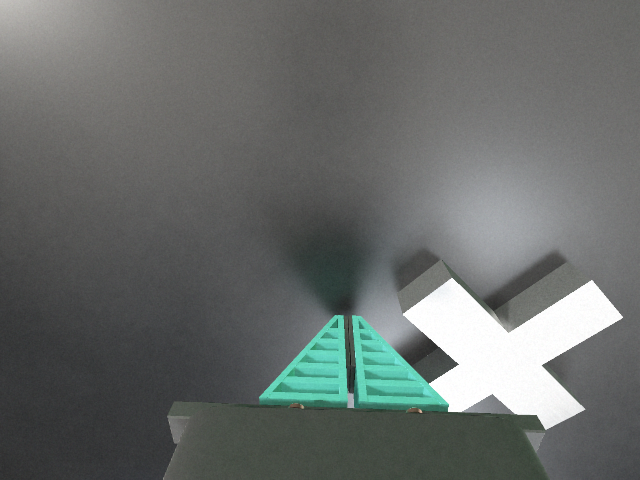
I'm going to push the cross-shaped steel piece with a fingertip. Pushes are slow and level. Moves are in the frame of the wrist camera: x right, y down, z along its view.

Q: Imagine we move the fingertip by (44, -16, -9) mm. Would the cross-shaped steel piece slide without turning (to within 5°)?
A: No

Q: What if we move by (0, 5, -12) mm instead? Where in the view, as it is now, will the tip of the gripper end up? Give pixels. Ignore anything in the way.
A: (349, 349)

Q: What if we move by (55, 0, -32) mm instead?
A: (516, 352)
